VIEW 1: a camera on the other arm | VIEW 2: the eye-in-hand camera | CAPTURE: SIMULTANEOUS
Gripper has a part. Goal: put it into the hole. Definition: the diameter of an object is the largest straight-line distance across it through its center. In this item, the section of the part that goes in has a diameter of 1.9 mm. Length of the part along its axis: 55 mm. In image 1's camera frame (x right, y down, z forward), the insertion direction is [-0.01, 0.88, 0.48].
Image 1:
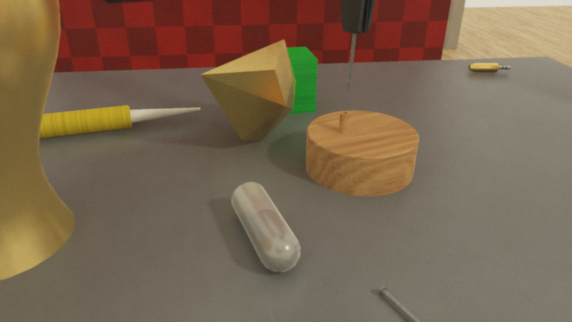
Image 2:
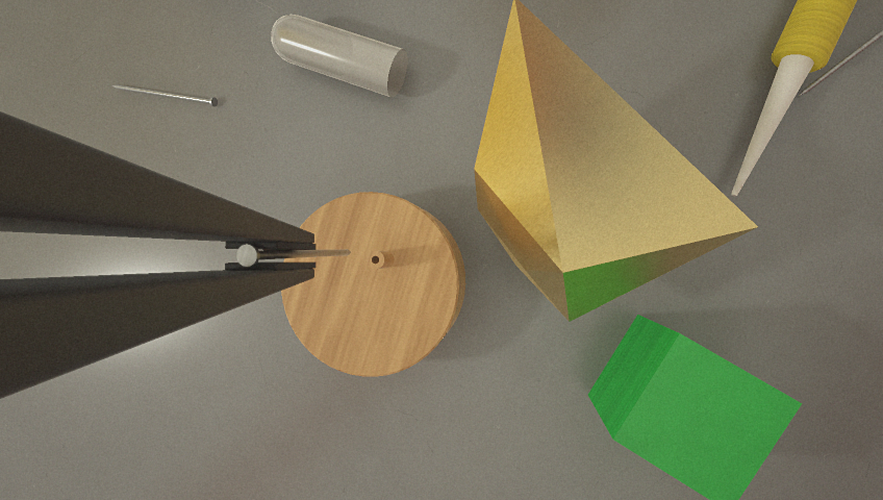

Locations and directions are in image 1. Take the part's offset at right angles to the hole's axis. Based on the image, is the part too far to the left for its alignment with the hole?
No
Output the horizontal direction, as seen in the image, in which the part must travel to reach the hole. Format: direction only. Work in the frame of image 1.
left
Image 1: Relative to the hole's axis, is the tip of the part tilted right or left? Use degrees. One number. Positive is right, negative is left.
-2
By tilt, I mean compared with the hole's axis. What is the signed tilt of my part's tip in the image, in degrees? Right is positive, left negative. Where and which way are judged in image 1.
-2°
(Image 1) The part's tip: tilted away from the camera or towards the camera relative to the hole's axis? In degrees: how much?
0°
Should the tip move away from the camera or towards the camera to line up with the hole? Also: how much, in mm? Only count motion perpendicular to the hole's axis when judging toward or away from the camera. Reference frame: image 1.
away, 4 mm
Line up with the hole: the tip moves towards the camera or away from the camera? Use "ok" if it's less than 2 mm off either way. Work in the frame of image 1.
away
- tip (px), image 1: [348, 91]
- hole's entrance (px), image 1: [345, 112]
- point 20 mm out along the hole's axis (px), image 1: [347, 81]
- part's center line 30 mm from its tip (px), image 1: [353, 41]
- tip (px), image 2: [350, 252]
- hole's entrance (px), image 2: [375, 259]
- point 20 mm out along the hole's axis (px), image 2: [355, 260]
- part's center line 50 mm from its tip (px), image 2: [260, 255]
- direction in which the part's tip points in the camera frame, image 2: [0.17, -0.01, 0.99]
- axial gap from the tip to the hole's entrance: 15 mm
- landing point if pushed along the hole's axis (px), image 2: [366, 252]
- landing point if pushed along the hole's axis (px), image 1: [346, 115]
